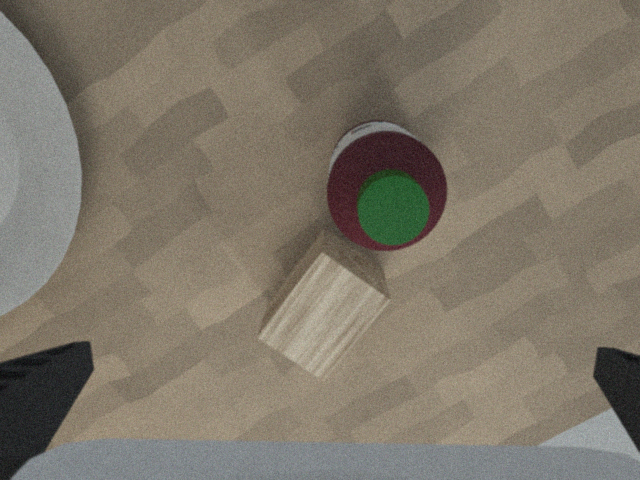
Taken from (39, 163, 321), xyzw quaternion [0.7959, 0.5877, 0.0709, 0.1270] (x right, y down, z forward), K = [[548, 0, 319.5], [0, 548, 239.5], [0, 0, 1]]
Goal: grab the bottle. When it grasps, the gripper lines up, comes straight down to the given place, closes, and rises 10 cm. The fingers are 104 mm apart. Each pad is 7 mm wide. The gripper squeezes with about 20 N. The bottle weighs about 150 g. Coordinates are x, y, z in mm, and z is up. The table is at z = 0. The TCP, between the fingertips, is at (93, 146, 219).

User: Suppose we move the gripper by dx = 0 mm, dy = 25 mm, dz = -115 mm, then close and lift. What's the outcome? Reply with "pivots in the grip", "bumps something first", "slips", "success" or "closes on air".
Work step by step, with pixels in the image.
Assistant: Open fingertips: (271, 201) and (531, 202)
Their height above the table: 105 mm
Way in: clear.
The fingers overlap it by 5 mm from their tips.
Width at the pads: 27 mm
Once gripped, the pads press on it head-on.
Weight: about 150 g
Center of mass: (381, 181), 3 mm horizontally from the middle of where it's gripped
The pads can hold that.
Answer: success

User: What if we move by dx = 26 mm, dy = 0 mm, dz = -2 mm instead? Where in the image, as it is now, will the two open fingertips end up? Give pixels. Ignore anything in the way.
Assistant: (144, 450) and (610, 458)

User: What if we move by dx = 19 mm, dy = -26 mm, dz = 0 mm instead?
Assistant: (21, 458) and (487, 467)

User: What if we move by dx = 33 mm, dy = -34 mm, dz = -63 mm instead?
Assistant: (121, 374) and (426, 378)
